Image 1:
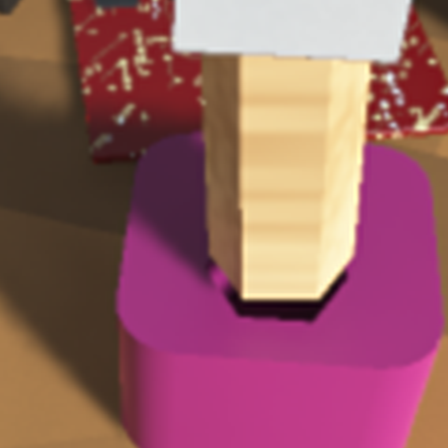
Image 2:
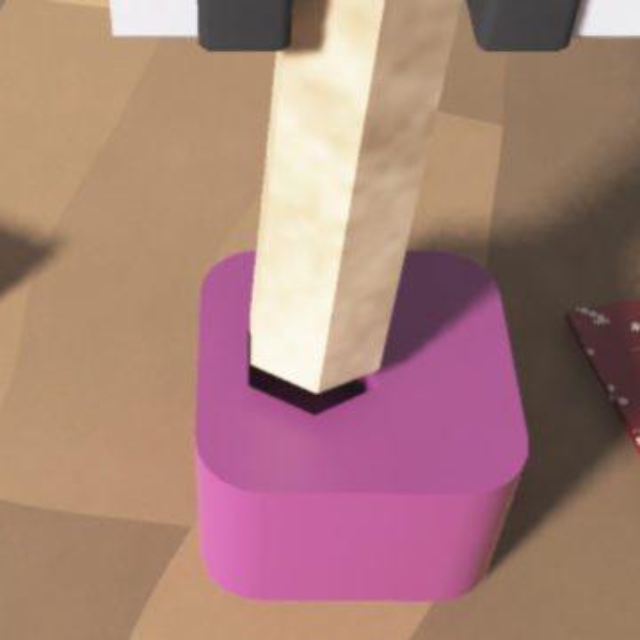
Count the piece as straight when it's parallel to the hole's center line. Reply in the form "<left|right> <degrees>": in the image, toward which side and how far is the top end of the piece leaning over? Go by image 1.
left 5
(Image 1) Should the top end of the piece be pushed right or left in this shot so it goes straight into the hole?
Right.
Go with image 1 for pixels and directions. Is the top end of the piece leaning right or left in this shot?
Left.
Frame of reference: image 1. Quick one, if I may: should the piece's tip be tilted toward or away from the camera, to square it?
Away
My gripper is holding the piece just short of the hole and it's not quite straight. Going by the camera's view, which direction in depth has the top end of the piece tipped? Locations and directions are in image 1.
Away from the camera
